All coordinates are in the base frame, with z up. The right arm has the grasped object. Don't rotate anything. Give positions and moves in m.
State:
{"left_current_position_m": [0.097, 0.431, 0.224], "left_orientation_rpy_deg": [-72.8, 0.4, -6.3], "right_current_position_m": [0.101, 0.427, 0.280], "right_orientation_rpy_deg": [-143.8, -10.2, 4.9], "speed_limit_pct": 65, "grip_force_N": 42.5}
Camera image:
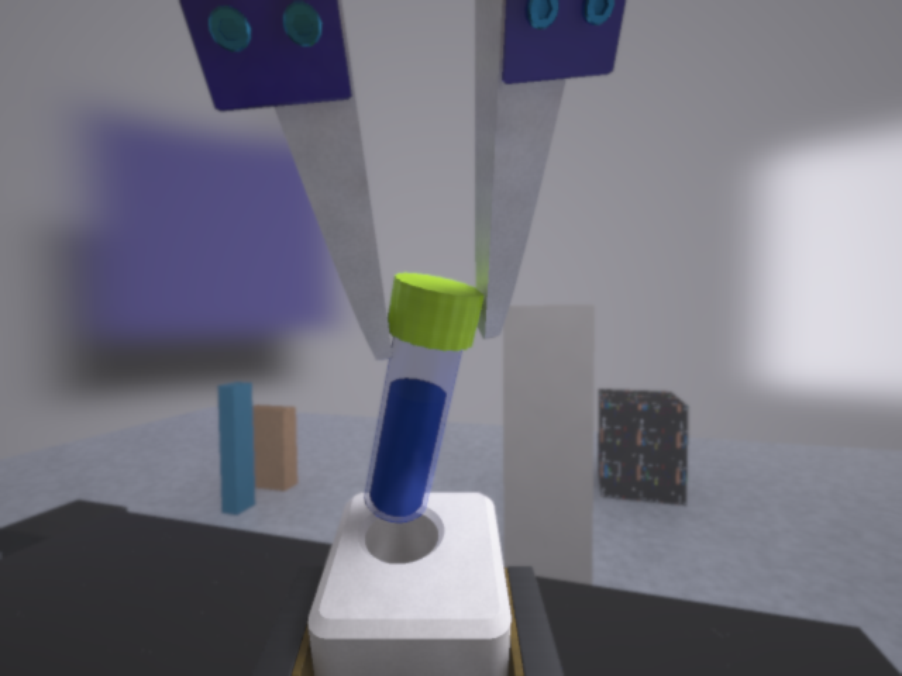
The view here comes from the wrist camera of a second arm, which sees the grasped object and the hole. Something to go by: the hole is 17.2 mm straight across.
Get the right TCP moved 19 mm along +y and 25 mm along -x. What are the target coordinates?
[0.076, 0.446, 0.280]
